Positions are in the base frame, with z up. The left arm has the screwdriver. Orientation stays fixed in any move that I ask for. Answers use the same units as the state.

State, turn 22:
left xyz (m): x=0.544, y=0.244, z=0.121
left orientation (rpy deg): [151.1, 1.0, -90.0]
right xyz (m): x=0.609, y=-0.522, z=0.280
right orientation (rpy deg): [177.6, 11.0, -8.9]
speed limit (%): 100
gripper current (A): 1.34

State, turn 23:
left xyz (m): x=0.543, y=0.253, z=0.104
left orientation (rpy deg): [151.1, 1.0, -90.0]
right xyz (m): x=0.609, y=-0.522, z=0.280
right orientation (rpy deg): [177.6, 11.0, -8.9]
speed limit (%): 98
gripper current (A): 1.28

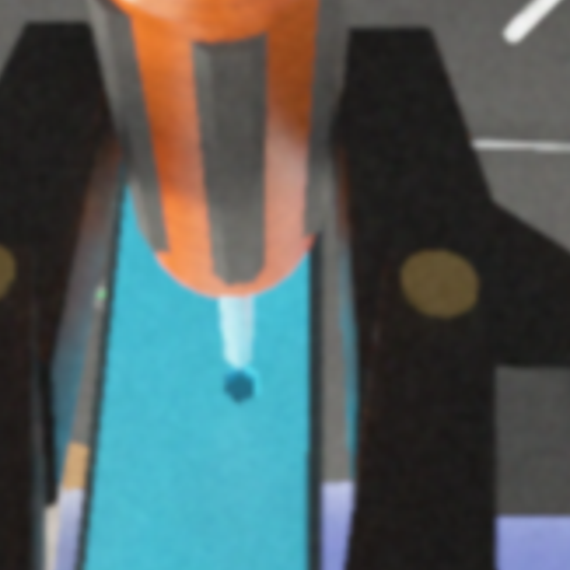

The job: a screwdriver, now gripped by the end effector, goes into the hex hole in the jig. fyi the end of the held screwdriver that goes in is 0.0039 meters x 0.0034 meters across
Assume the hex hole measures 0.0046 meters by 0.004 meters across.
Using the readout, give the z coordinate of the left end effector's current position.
0.104
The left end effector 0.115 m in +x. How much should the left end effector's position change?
x=0.115, y=0.000, z=0.000
